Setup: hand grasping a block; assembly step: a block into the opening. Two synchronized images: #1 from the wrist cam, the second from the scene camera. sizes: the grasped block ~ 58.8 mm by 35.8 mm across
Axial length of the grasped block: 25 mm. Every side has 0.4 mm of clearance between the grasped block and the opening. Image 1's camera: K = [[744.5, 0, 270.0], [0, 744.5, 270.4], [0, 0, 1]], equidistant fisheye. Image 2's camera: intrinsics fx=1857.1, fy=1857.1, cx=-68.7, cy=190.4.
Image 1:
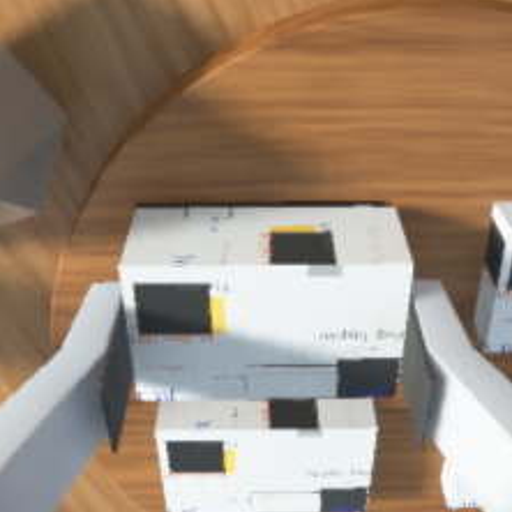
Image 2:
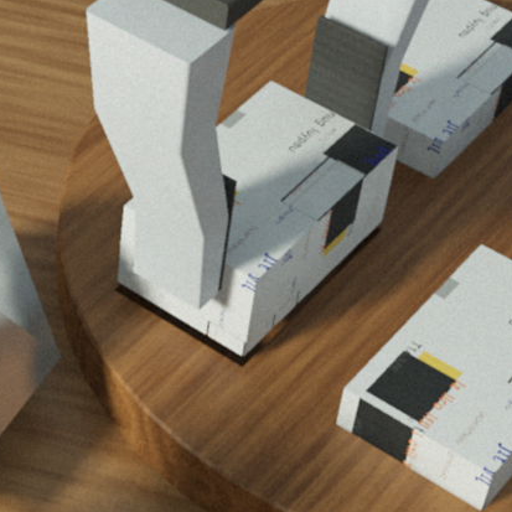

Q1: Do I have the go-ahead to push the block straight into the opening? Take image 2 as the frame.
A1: Yes. It's lined up and straight, so push it straight in.
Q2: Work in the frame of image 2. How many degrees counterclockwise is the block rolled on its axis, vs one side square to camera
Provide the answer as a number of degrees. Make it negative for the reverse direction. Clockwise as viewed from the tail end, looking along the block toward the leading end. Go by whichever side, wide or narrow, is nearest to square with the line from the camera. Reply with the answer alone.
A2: -28
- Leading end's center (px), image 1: (266, 273)
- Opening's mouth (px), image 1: (264, 268)
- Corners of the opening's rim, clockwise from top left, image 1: (134, 203), (393, 201), (381, 328), (149, 330)
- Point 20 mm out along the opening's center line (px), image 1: (264, 318)
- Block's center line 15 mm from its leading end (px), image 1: (266, 310)
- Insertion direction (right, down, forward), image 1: [-0.01, -0.54, 0.84]
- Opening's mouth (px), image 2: (250, 259)
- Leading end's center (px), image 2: (251, 250)
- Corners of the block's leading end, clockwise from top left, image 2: (117, 281), (259, 155), (381, 221), (243, 356)
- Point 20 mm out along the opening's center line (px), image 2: (260, 198)
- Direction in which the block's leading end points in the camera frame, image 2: [0.00, 0.73, 0.68]
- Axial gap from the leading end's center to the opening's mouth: 2.5 mm
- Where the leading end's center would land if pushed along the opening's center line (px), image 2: (250, 258)
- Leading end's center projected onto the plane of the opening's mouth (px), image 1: (266, 268)
